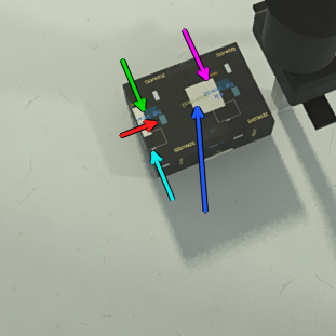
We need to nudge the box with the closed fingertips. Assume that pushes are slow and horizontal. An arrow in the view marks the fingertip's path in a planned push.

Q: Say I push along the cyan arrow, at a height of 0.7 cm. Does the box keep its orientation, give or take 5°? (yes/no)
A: no
